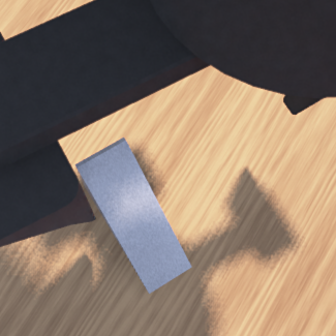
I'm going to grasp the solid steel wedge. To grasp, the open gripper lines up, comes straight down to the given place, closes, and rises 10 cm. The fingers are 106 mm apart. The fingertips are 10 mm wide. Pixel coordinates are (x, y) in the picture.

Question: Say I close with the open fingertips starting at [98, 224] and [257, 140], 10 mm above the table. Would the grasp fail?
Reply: No
